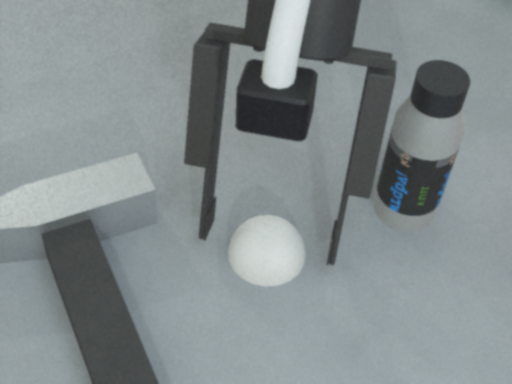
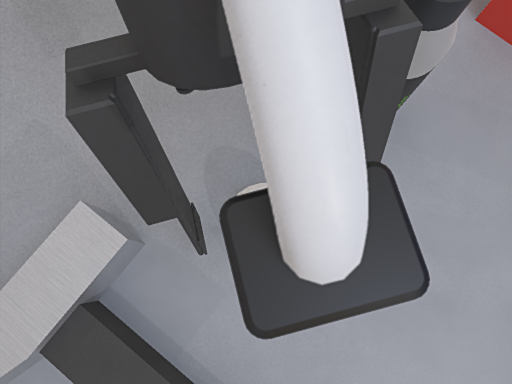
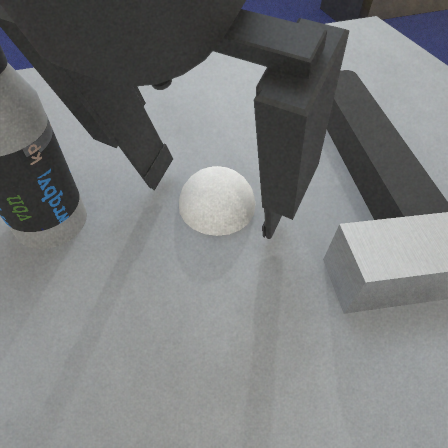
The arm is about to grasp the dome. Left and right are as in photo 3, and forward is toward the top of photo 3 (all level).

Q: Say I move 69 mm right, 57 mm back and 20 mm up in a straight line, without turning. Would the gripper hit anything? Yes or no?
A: Yes
